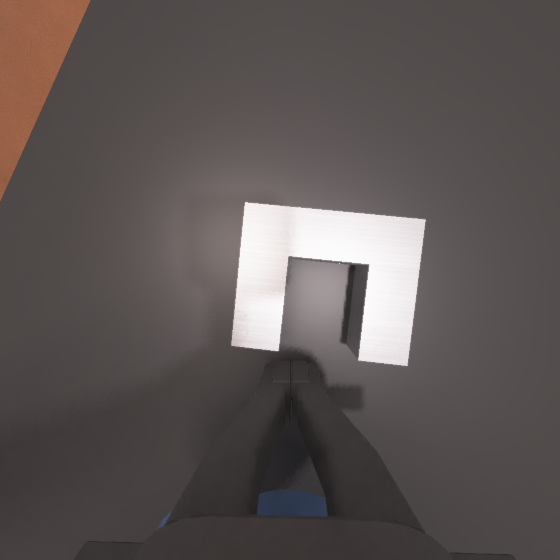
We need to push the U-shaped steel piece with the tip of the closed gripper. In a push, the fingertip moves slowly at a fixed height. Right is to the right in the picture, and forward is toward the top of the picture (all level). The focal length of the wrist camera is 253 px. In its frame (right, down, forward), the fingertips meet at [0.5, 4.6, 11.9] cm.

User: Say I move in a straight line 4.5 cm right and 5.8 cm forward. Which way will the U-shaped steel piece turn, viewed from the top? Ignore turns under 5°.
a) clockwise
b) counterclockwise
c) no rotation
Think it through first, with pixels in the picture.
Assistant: The push goes from [290, 379] to [390, 253].
In the picture, it goes mostly up.
The center of mass is at [323, 273].
The push's line passes right of the center of mass.
Pushing up, right of the center of mass, turns it counterclockwise.
Answer: b
